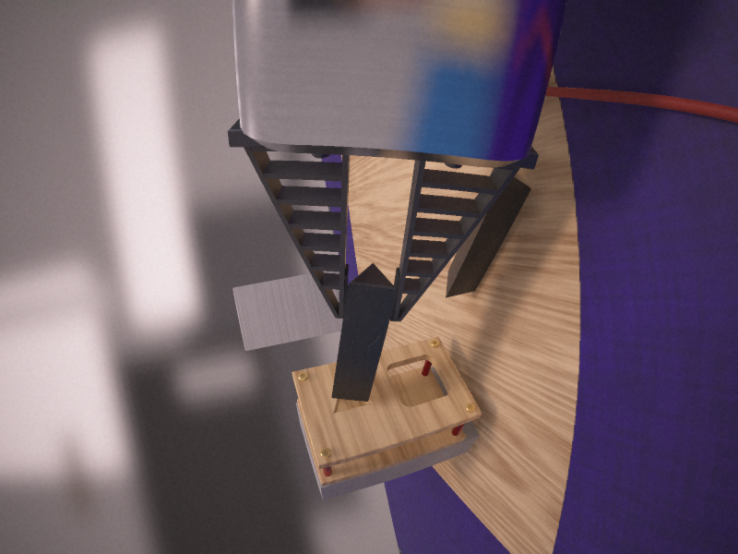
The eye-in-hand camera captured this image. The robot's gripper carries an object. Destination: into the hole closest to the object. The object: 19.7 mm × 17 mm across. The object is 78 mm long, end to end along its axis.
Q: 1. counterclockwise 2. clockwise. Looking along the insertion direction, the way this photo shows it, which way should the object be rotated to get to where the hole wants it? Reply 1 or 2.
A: 1

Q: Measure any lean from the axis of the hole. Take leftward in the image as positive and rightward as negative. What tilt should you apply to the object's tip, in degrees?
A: -5°

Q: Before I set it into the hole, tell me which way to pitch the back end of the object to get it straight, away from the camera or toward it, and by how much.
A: Toward the camera by 7°

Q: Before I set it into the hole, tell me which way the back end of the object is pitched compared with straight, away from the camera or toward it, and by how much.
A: Away from the camera by 7°

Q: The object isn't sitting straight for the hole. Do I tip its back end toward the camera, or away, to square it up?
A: Toward
